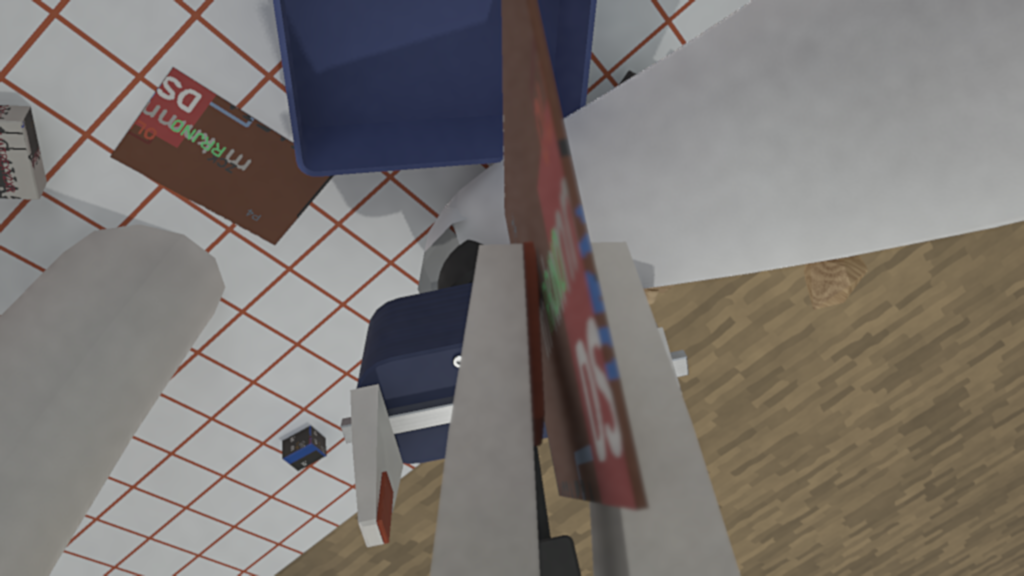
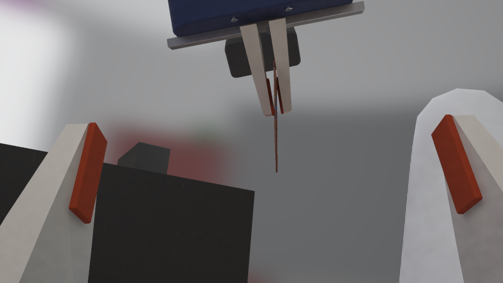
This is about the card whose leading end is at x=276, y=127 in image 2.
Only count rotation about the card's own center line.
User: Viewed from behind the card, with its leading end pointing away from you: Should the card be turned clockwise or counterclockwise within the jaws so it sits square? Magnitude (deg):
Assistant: Clockwise, 9°
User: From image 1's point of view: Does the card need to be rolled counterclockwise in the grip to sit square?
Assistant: No
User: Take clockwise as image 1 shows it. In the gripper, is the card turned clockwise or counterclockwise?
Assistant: Counterclockwise
